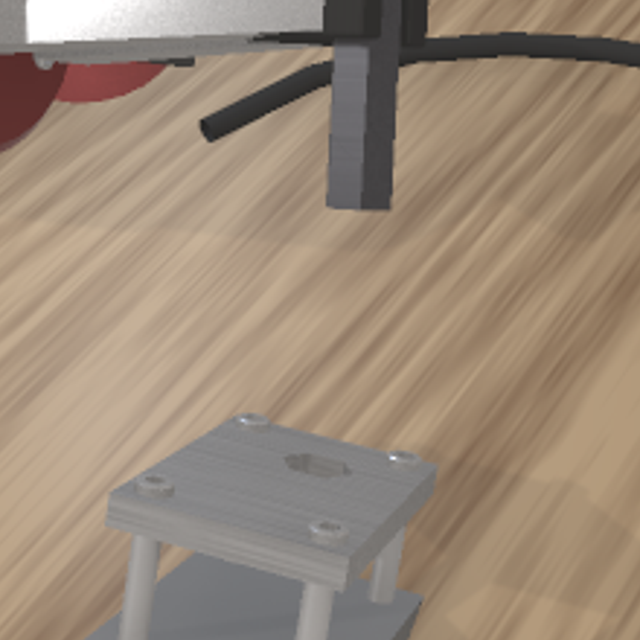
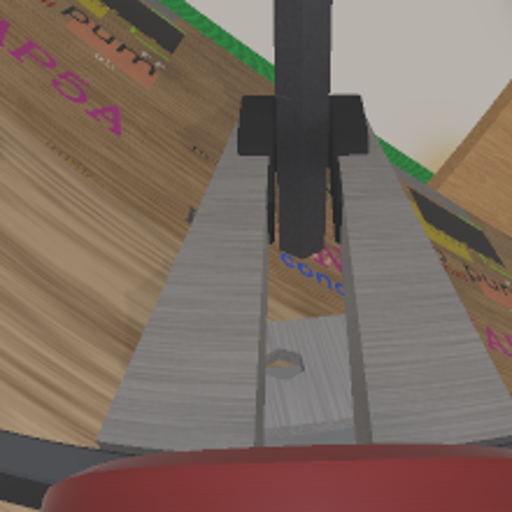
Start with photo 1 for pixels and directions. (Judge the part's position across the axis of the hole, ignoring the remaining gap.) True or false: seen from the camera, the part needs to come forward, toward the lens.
False
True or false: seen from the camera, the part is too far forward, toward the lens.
True
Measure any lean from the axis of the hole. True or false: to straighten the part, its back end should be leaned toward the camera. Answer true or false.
true
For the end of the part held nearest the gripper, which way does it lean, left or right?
left
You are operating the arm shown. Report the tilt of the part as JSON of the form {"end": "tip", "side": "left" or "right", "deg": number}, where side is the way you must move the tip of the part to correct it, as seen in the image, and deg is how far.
{"end": "tip", "side": "left", "deg": 6}
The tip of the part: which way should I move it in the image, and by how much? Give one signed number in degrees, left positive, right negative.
6°
